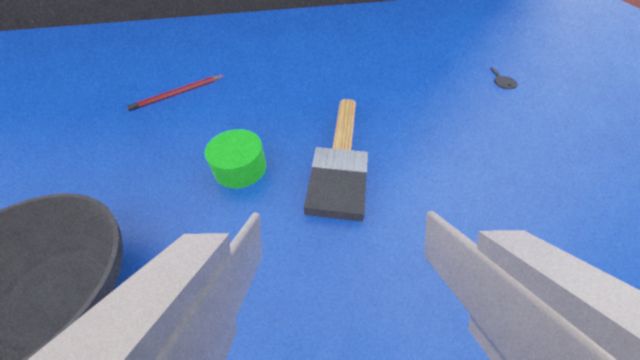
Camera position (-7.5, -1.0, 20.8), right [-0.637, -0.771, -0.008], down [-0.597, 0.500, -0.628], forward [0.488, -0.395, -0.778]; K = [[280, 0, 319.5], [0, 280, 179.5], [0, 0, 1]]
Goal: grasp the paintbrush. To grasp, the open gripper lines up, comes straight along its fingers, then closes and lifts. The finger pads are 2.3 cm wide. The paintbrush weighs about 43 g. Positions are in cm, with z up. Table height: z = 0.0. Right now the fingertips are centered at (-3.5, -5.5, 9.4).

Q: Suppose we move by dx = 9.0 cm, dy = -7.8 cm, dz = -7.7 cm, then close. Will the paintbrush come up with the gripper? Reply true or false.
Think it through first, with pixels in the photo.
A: Open fingertips: (295, 159) and (374, 158)
Their height above the table: 1.7 cm
Way in: clear.
The fingers overlap it by 0.8 cm from their tips.
Width at the pads: 5.2 cm
Once gripped, the pads press on it about 15° from head-on.
Weight: about 43 g
Center of mass: (340, 160)
The pads can hold that.
Answer: true
